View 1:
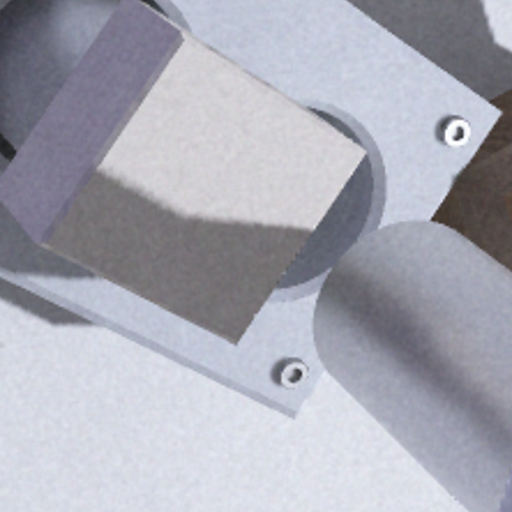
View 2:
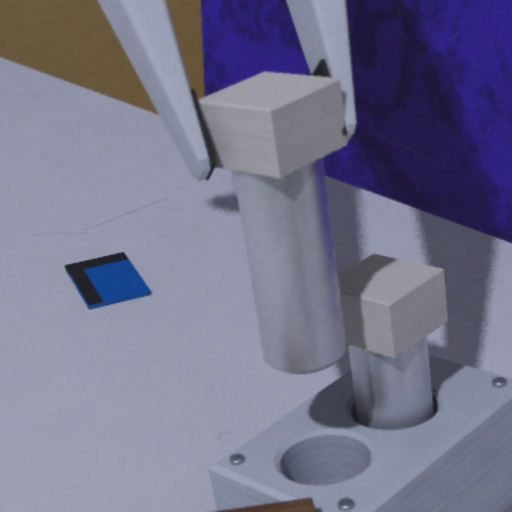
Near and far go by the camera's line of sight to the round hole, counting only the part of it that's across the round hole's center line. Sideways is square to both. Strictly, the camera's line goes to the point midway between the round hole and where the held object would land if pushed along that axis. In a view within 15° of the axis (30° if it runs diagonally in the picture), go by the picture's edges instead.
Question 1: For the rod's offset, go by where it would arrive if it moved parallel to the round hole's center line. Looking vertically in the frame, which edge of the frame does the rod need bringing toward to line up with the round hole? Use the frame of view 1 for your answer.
The top edge
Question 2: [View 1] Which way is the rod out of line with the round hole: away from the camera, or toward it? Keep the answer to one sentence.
It is out of line away from the camera.
